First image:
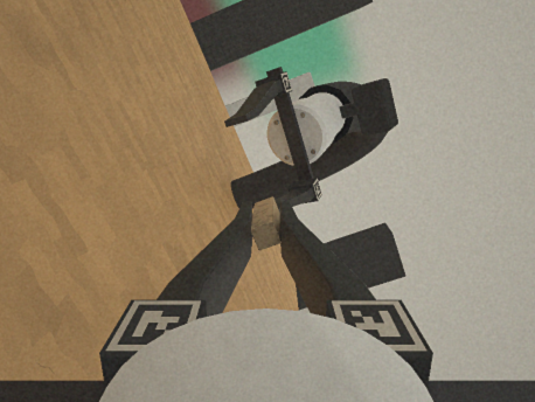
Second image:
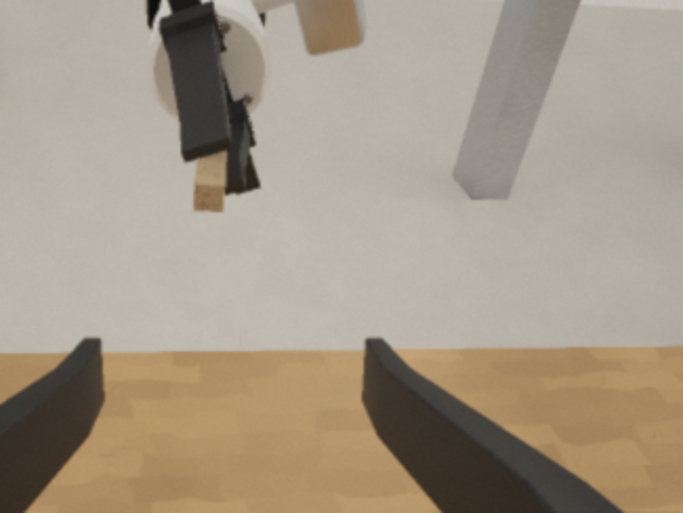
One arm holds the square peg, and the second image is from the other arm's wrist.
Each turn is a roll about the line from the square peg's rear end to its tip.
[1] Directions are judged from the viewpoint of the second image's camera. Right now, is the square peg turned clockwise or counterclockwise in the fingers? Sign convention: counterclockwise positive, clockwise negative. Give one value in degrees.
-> -21
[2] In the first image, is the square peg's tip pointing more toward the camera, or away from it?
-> away
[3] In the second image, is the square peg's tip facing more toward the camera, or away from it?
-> toward
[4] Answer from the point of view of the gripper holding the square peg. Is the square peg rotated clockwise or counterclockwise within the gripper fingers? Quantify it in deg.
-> 21° counterclockwise
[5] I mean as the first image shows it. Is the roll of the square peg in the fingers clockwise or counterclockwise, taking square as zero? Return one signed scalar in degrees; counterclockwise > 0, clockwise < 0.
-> 21
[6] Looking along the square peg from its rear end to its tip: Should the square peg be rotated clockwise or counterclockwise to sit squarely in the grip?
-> clockwise
